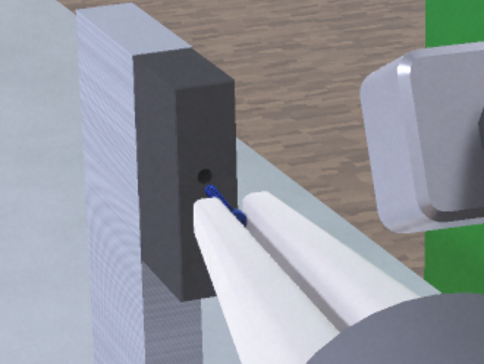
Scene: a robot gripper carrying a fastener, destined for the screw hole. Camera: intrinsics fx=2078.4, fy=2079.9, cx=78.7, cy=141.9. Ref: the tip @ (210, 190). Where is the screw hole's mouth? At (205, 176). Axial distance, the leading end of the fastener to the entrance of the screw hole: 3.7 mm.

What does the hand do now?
Tilt the fastener's tail end 5 degrees right, pivoting on its tip. Shift the fastener 2.2 mm up in the image. Then push it straight in.
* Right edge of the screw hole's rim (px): (212, 175)
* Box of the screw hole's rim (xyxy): [197, 168, 212, 184]
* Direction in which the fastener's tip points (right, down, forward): [-0.21, -0.32, 0.93]
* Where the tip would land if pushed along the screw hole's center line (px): (204, 185)
